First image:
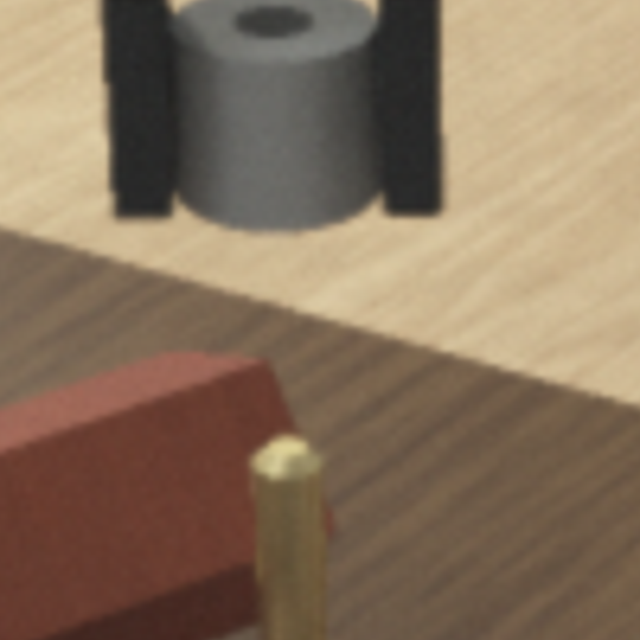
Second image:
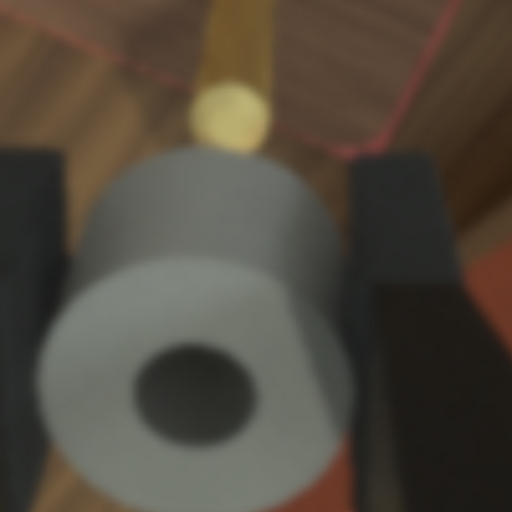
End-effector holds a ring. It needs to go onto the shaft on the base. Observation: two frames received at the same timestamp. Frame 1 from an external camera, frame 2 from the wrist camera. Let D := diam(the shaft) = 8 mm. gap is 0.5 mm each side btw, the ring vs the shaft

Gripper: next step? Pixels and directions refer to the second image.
It's lined up and straight, so slide it straight on.
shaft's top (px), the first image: [287, 447]
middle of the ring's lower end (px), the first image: [279, 192]
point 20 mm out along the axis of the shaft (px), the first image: [282, 288]
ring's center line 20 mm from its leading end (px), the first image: [273, 22]
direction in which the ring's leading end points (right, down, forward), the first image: [-0.01, 0.83, 0.55]
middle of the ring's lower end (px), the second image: [210, 268]
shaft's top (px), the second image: [228, 127]
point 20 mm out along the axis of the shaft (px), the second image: [218, 209]
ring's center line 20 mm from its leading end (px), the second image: [194, 396]
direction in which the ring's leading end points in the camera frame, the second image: [0.01, -0.29, 0.96]
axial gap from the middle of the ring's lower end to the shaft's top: 32 mm
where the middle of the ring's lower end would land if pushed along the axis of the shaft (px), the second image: [228, 127]
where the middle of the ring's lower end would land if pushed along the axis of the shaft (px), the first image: [287, 447]
